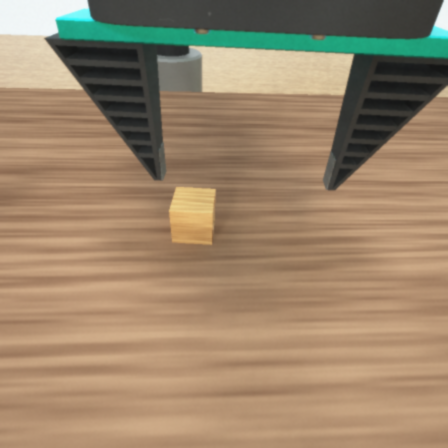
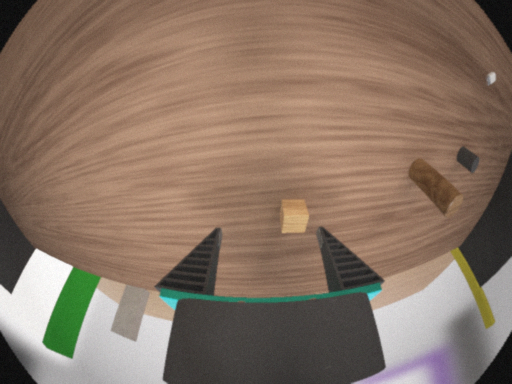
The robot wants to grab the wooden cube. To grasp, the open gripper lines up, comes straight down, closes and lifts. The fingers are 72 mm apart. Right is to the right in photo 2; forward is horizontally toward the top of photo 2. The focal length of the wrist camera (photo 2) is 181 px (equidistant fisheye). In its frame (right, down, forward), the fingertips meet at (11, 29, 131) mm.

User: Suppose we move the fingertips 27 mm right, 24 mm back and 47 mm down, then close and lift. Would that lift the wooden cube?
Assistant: Yes

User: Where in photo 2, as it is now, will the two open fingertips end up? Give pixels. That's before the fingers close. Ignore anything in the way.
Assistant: (257, 212) and (324, 211)

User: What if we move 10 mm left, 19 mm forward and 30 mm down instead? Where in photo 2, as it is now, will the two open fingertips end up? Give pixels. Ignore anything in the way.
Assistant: (212, 187) and (300, 187)

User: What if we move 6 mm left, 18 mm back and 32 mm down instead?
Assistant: (223, 218) and (299, 218)

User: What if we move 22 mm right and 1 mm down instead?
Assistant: (251, 230) and (341, 227)

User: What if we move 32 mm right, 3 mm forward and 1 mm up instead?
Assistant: (265, 229) and (354, 226)

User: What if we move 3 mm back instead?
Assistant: (222, 233) and (316, 232)

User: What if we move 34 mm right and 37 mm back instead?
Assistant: (265, 258) and (340, 254)

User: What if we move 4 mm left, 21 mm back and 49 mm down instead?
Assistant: (227, 208) and (297, 209)
